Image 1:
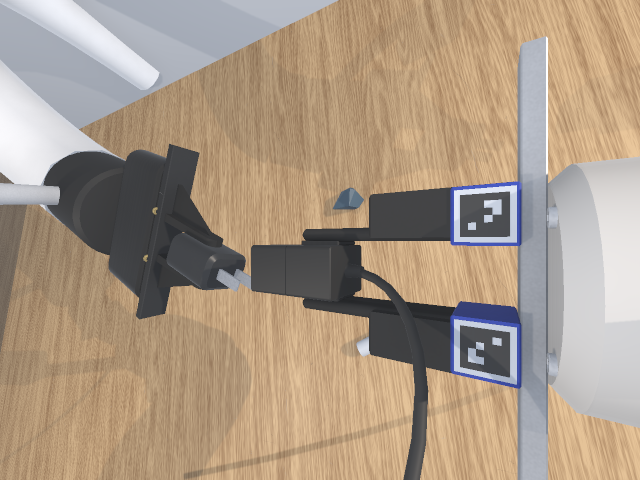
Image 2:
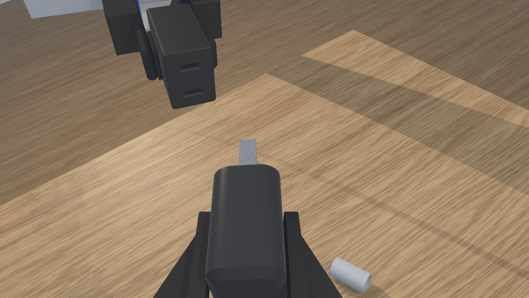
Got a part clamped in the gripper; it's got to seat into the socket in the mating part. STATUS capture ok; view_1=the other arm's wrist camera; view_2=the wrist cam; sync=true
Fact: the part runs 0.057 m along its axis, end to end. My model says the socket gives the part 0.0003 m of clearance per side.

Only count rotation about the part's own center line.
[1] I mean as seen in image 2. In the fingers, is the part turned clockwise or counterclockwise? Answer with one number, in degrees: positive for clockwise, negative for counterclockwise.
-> -6
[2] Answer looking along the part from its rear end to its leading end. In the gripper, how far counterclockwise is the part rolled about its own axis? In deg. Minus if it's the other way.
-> 6
